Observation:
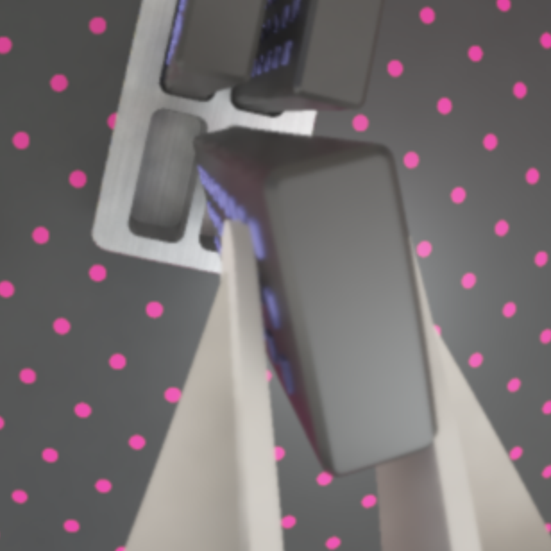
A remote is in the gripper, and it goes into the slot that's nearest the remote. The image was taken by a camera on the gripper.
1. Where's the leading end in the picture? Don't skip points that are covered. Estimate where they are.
(231, 196)
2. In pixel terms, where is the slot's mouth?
(238, 191)
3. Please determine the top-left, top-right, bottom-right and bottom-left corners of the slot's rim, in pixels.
(224, 121), (280, 134), (251, 259), (195, 248)
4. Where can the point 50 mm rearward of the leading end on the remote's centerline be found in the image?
(258, 221)
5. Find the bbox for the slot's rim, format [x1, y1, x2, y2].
[195, 121, 280, 259]
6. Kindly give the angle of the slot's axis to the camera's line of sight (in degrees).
10 deg
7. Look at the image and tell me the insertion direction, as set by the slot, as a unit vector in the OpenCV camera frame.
[-0.04, -0.03, 1.00]
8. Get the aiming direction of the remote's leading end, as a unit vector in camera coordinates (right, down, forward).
[-0.04, -0.03, 1.00]
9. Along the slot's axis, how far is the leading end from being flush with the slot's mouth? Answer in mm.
Hard to tell when looking along the axis: about 13 to 38 mm. A look from the side would settle it.
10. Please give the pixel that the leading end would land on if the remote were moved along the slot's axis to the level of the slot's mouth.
(221, 186)
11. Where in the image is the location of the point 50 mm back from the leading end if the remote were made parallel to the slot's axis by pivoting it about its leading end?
(258, 221)
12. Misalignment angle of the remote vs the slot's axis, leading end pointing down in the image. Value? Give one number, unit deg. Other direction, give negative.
0
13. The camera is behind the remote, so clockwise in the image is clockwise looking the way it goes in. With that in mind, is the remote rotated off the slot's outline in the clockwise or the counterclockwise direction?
It's rotated off in the counterclockwise direction.
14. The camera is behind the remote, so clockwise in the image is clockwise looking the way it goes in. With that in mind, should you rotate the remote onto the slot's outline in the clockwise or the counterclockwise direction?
Rotate it in the clockwise direction.
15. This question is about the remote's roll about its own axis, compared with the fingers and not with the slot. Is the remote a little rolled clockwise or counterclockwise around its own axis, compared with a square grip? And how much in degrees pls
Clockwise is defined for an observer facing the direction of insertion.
counterclockwise, 13 deg
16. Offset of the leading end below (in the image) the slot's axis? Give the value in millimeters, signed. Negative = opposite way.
-1.9
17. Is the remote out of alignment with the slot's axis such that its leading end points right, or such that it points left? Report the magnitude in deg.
0 deg
